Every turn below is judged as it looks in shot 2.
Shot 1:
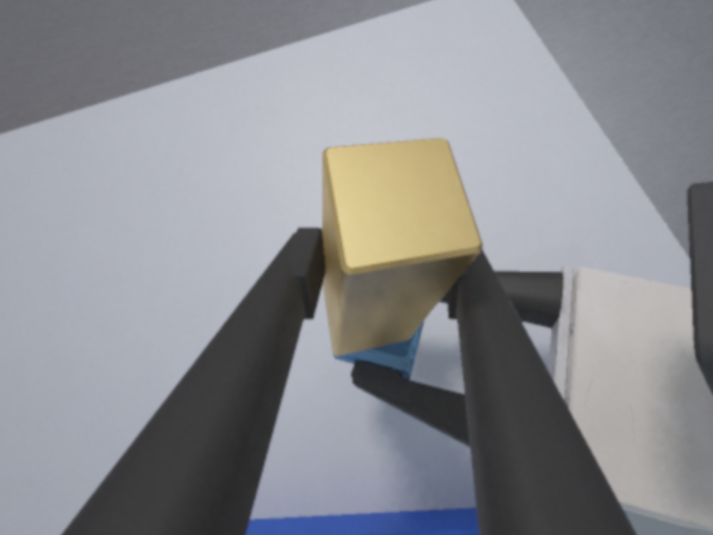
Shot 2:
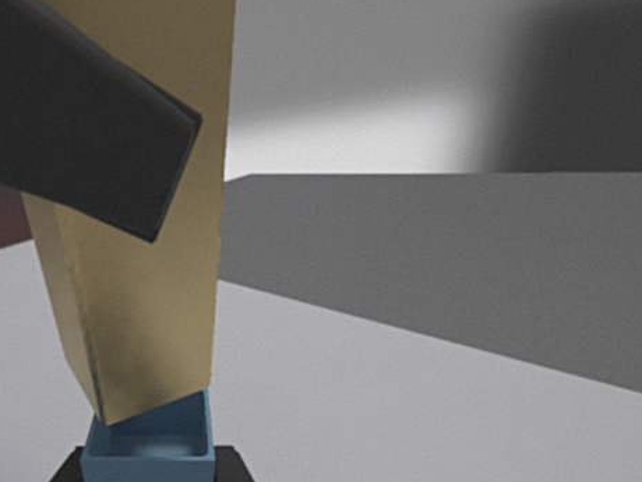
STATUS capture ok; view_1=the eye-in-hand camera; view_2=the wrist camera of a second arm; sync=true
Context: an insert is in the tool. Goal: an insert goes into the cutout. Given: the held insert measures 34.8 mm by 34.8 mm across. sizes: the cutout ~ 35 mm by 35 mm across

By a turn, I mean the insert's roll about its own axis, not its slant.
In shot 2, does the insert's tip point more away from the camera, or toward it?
Away
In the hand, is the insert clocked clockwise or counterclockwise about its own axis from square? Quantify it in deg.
14° counterclockwise
